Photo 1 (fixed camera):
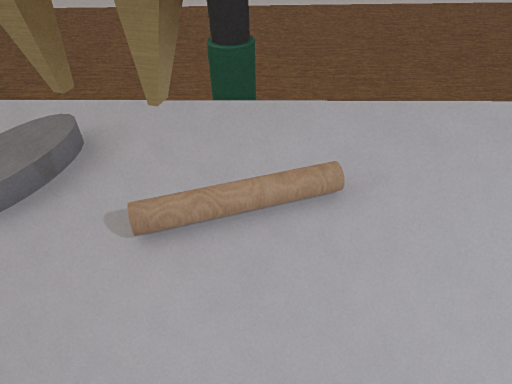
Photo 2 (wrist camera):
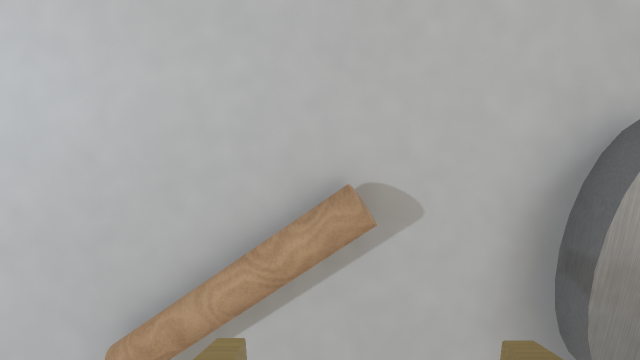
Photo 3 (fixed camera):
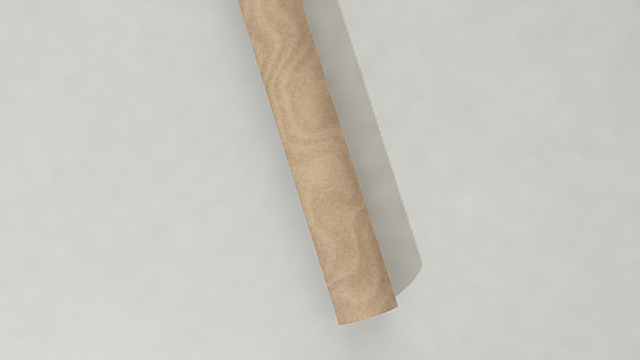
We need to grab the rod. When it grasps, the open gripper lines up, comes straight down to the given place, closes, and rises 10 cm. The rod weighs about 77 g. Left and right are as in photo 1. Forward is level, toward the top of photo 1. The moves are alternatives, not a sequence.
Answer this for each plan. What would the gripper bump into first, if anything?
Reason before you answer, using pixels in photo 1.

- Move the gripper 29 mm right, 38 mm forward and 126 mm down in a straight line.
Path of the gripper's tip: (109, 96) to (188, 199)
Height above the table: 123 mm to -3 mm
After 101 mm, a finger hits the rod at (207, 190).
Answer: The rod

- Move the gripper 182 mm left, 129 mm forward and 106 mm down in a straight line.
Path of the gripper's tip: (109, 96) to (14, 137)
Height above the table: 123 mm to 17 mm
After 221 mm, a finger hits the oval solid steel block at (51, 137).
Answer: The oval solid steel block
